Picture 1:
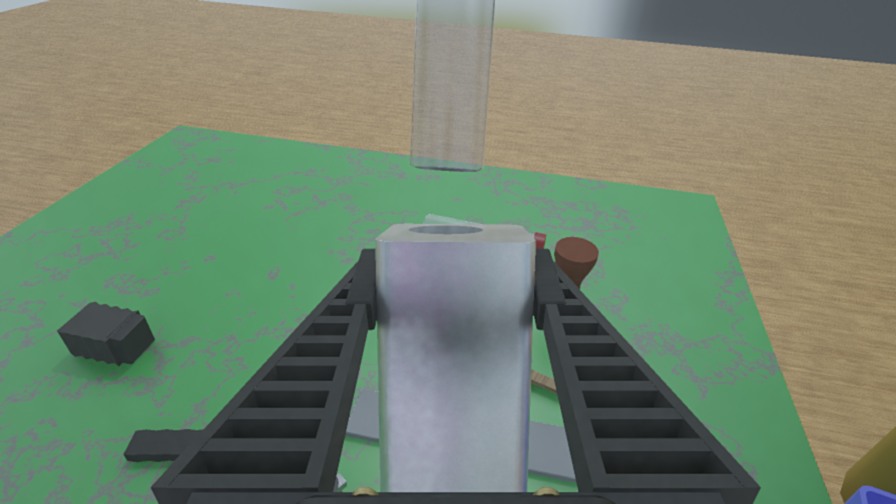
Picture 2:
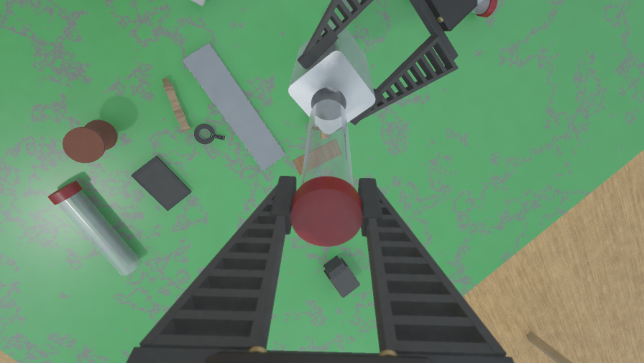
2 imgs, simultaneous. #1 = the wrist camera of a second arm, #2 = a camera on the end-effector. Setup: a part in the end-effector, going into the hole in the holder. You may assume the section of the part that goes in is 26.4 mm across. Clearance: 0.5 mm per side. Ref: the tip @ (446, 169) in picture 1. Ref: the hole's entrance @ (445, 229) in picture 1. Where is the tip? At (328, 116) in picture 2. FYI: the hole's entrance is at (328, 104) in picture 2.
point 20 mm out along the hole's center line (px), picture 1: (446, 174)
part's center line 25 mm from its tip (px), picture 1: (450, 96)
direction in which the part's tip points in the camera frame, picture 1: [-0.06, 0.97, 0.22]
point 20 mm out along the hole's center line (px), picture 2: (328, 115)
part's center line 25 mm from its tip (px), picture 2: (328, 130)
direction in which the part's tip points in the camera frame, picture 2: [0.01, -0.52, 0.85]
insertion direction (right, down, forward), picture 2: [0.02, -0.59, 0.81]
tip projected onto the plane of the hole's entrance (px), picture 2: (328, 104)
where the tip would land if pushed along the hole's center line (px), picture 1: (446, 229)
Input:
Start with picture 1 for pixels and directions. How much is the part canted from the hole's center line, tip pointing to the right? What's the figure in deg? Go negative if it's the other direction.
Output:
-3
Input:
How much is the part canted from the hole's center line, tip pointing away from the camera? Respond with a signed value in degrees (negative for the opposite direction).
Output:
3
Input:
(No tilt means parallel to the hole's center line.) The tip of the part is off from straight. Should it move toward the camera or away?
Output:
toward
